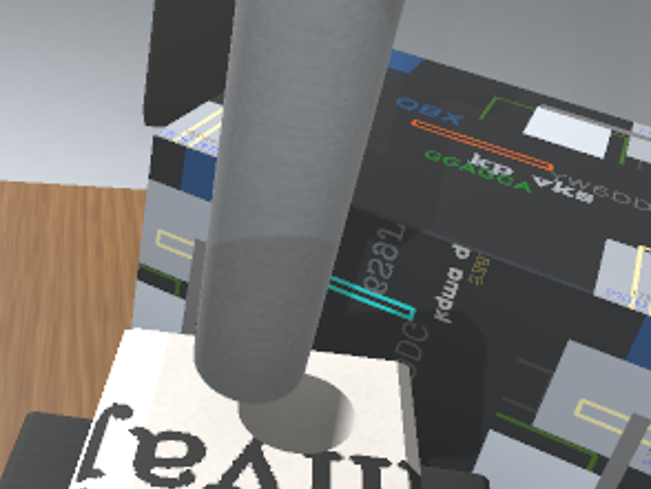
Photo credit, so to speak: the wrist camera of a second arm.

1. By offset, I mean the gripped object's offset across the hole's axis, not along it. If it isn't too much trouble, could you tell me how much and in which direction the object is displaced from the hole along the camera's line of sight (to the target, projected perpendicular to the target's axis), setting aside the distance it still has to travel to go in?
1.5 mm away from the camera
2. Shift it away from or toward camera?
Toward
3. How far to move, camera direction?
1.5 mm toward the camera.
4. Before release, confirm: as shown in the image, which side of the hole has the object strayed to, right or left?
Left
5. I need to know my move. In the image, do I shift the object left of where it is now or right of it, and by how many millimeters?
Right of it, 6.7 mm
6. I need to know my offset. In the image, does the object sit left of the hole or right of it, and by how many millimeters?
Left of it, 6.7 mm
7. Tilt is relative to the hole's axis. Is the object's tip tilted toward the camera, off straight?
No.
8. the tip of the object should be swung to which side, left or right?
right
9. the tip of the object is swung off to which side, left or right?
left
